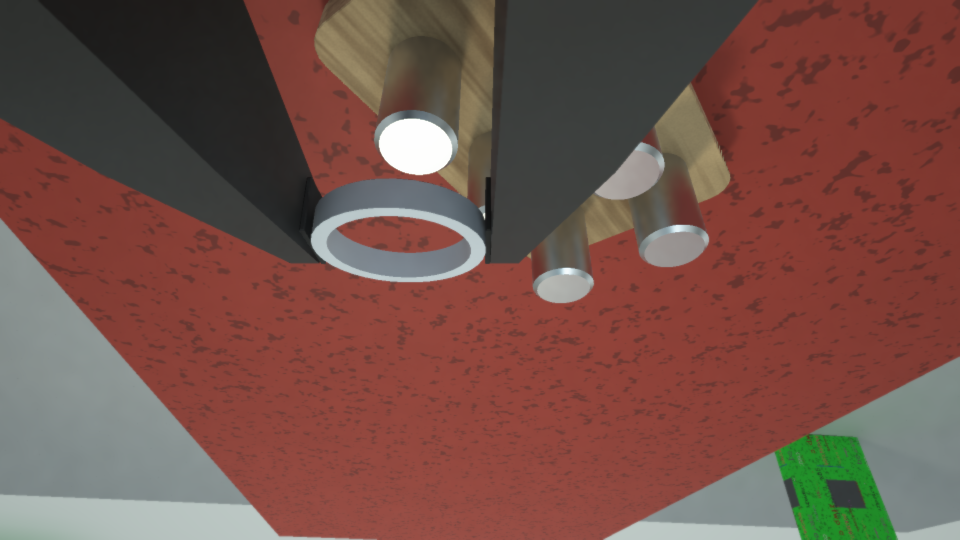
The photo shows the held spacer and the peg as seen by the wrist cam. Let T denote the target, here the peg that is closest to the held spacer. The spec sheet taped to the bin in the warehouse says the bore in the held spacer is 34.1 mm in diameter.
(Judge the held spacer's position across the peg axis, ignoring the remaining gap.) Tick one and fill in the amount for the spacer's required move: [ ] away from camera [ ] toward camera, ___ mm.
Away from camera, 10.1 mm
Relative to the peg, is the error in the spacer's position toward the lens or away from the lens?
Toward the lens
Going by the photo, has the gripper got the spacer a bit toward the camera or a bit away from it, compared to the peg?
A bit toward the camera, 10.1 mm.
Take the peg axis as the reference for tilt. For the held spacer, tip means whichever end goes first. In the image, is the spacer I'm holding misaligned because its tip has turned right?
No
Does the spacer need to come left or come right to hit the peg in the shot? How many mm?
Right, 1.3 mm
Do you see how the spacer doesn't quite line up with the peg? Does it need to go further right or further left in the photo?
It needs to go further right.
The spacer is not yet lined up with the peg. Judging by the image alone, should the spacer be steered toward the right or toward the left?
Toward the right
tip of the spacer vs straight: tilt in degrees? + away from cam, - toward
-12°
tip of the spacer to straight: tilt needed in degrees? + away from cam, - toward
+12°
